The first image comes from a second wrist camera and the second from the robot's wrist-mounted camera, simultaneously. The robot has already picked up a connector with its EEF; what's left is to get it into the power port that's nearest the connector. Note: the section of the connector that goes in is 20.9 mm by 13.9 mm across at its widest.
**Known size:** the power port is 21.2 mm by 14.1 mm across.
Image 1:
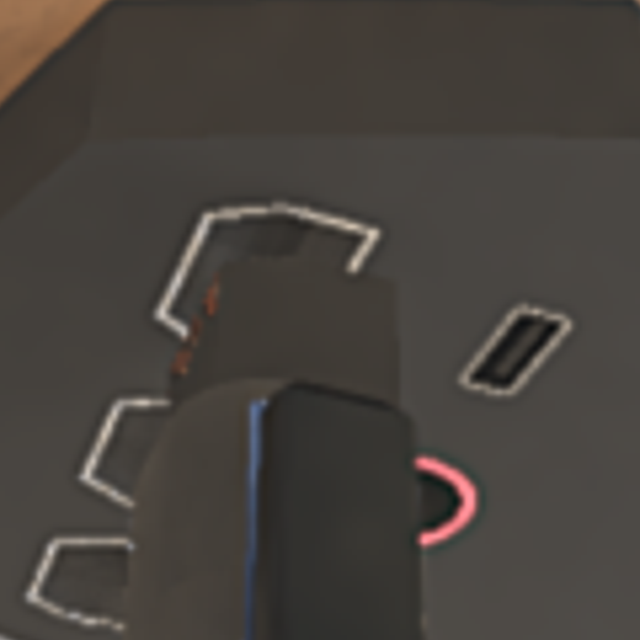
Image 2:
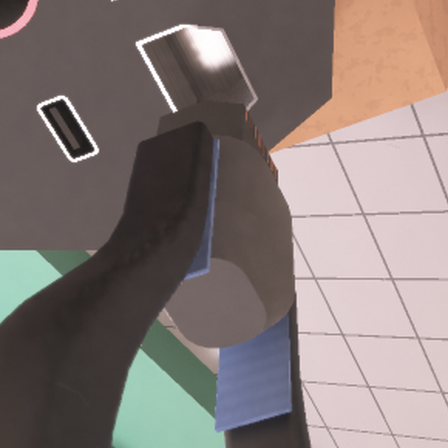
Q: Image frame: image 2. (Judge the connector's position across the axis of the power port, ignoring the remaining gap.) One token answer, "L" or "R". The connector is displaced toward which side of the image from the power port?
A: R
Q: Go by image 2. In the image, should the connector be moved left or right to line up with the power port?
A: Left
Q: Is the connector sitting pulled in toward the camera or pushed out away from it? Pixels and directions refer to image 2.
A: Pushed out away from the camera, 6.4 mm.
